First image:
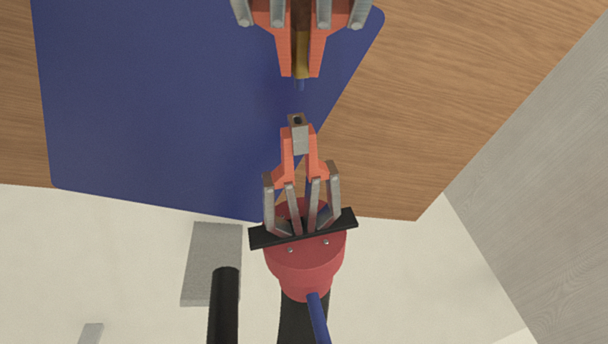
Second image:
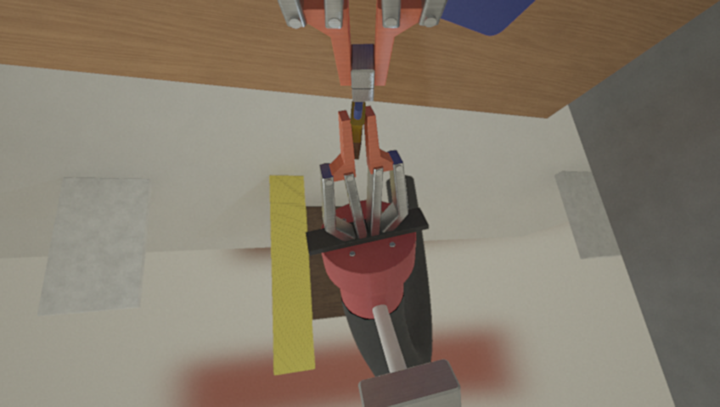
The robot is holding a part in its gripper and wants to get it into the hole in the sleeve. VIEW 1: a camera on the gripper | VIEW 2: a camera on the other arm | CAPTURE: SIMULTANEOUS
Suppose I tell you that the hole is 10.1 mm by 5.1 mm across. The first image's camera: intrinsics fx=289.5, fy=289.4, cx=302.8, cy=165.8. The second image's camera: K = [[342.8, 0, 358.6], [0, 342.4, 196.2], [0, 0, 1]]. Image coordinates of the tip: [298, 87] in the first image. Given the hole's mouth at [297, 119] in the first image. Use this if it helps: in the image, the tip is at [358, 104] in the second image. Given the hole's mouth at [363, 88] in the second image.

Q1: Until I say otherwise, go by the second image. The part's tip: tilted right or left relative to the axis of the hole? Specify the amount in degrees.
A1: Right, 4°

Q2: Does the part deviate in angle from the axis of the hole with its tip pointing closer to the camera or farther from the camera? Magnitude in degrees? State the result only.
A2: Closer, 3°

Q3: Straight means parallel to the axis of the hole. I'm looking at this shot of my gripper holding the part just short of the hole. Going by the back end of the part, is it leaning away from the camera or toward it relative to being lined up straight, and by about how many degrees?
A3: Away from the camera, 3°
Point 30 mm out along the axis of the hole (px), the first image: [295, 77]

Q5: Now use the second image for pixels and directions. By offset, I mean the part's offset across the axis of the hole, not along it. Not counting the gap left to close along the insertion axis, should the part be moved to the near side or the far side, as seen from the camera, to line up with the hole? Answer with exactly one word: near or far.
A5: near
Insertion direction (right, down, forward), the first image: [0.03, 0.74, 0.68]
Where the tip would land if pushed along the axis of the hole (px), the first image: [300, 116]
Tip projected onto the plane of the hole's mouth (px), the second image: [358, 82]
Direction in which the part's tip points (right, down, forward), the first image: [-0.03, 0.78, 0.63]
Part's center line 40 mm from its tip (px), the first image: [300, 18]

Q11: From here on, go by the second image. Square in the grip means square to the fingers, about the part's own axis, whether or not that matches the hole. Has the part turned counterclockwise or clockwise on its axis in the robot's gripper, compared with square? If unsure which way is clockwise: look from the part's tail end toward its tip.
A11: Counterclockwise
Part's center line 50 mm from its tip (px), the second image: [355, 139]
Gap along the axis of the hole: 21.0 mm
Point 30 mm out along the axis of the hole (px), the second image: [363, 117]

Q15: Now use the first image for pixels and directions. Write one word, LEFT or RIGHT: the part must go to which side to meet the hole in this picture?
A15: LEFT

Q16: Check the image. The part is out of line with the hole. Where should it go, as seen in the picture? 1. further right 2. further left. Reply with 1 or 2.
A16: 2
